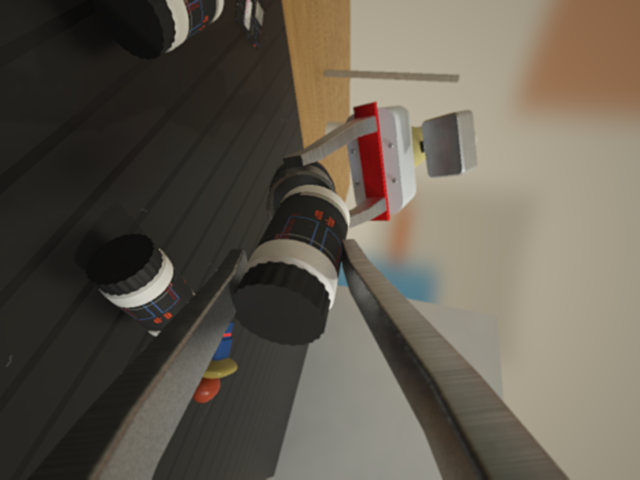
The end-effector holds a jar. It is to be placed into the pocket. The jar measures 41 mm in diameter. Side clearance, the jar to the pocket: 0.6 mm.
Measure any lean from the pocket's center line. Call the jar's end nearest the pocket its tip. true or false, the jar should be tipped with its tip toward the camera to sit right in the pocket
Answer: false
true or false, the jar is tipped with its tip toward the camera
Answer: true
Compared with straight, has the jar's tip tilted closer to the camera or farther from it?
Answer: Closer to the camera.
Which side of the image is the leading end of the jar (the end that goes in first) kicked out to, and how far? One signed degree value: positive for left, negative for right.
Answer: -16°
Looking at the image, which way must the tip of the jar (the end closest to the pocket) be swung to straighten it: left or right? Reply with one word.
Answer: left
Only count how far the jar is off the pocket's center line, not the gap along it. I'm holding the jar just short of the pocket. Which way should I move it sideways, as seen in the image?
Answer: Left.
